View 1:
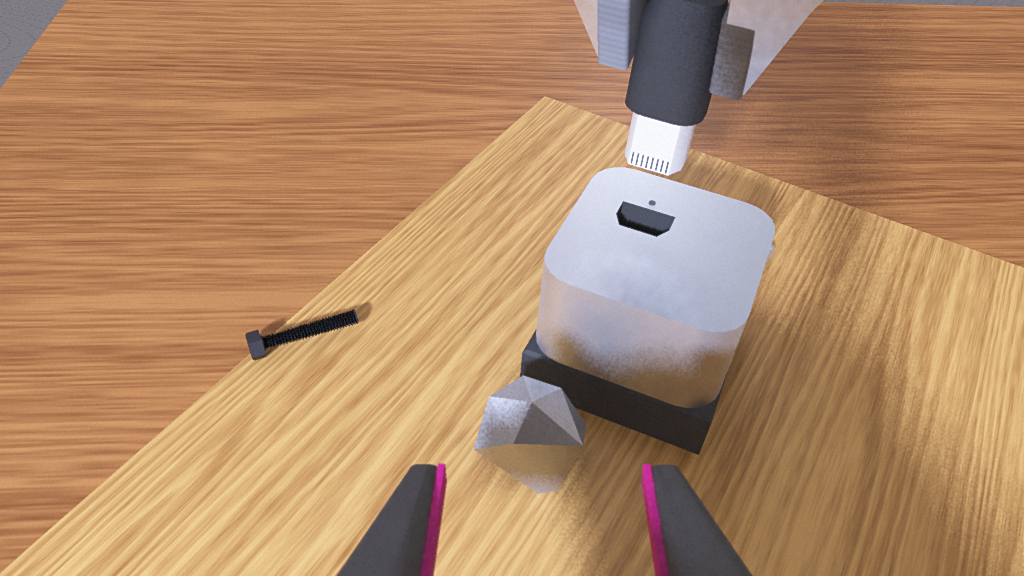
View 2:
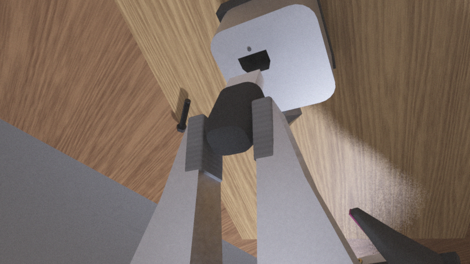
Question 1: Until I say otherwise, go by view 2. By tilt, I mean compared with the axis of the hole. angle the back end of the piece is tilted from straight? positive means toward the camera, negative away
+4°
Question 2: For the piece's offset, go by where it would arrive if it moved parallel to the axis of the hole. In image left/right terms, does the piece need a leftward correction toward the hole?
No
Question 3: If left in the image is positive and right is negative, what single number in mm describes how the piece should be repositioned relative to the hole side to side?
-1.0 mm
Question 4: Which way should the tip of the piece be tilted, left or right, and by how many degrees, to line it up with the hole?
Left, 3 degrees
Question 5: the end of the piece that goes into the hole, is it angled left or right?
right
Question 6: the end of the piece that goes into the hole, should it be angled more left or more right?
left
